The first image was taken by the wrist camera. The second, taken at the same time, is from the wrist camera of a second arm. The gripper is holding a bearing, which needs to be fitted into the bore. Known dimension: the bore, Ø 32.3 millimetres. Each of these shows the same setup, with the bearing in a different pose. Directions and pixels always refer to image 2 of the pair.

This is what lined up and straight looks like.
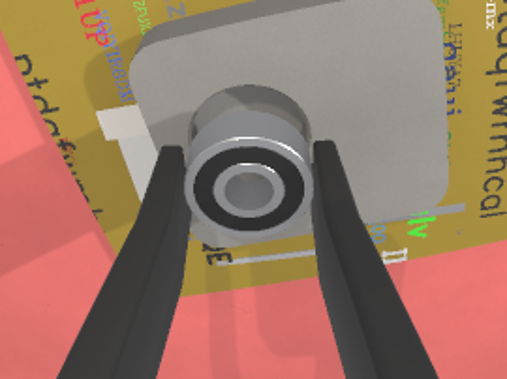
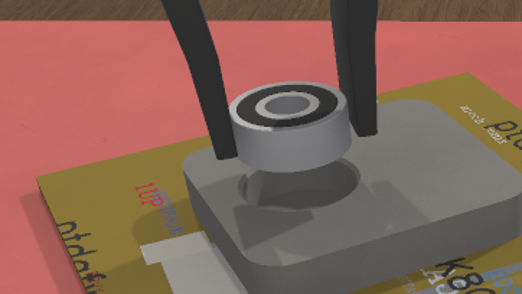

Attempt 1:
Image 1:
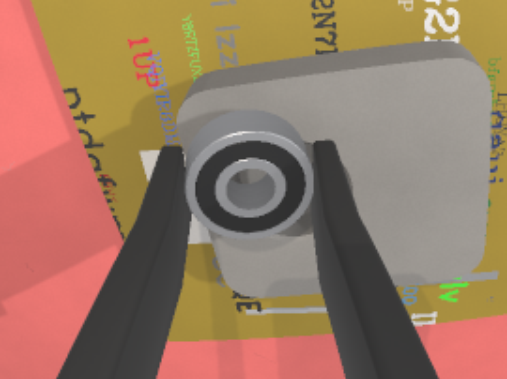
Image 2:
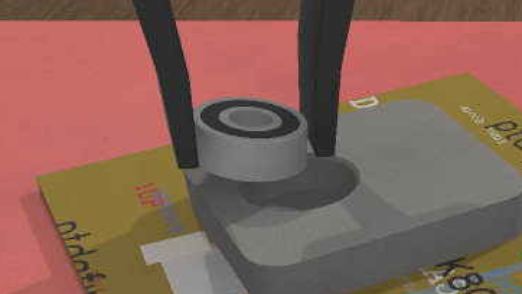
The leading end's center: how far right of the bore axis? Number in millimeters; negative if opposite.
-12.6
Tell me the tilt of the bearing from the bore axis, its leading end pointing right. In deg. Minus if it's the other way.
-11
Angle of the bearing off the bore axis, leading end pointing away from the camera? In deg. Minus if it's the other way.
-2
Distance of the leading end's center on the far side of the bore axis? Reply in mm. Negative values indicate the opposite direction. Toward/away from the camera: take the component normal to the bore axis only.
10.5
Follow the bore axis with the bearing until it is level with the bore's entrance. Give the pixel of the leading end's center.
(252, 169)

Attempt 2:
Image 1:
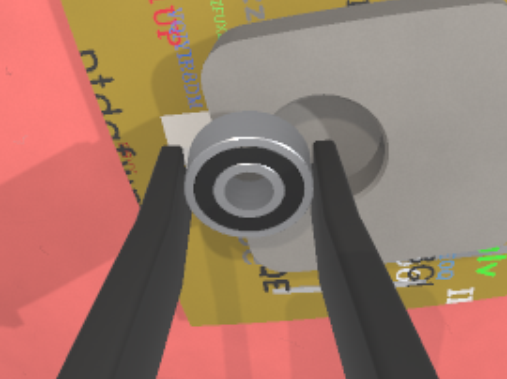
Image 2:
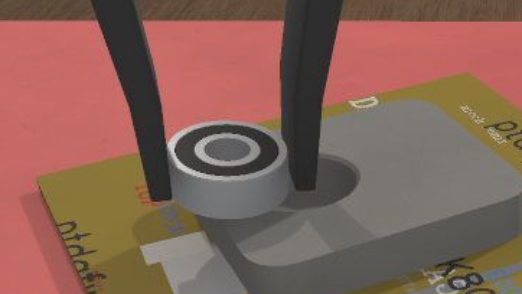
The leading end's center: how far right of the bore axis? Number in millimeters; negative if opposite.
-19.1
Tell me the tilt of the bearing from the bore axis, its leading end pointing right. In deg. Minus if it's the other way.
-7
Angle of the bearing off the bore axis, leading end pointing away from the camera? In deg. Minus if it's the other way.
5
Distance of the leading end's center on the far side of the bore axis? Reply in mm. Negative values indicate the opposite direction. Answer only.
-3.0
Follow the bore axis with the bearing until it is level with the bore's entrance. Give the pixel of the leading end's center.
(231, 195)

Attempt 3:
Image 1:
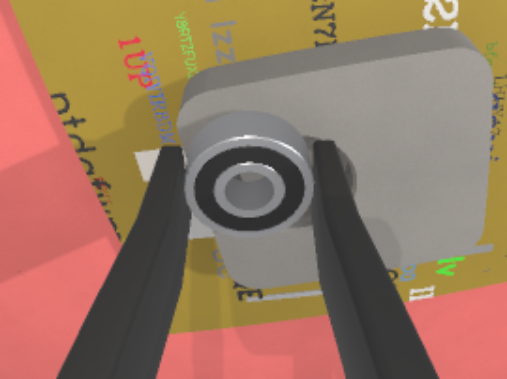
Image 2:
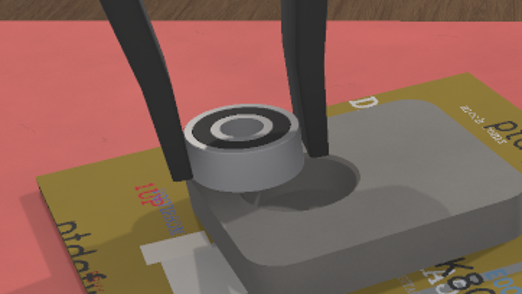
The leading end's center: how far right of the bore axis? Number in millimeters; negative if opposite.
-13.5
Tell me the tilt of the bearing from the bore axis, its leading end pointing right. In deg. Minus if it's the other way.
-2
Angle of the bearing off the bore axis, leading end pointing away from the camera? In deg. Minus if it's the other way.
0
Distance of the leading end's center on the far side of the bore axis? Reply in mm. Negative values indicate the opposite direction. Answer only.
9.2
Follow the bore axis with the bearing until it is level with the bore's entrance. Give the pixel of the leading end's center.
(249, 172)

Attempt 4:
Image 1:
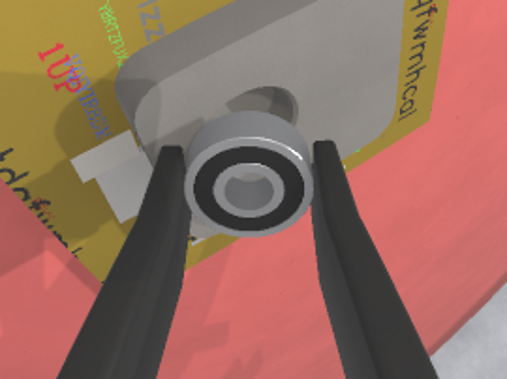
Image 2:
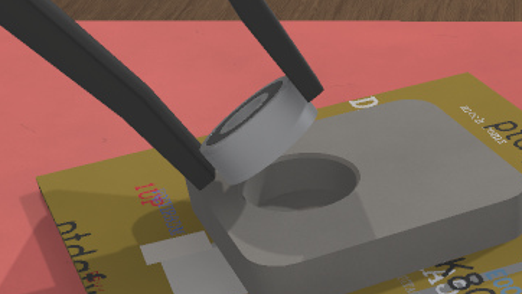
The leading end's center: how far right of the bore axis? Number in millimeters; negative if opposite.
-5.7
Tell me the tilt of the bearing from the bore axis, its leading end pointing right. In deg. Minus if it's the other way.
31
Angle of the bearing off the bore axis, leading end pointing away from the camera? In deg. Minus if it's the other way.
-13
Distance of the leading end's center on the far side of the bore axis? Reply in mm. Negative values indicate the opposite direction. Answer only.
1.9
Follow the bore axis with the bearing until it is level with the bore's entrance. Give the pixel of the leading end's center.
(278, 180)
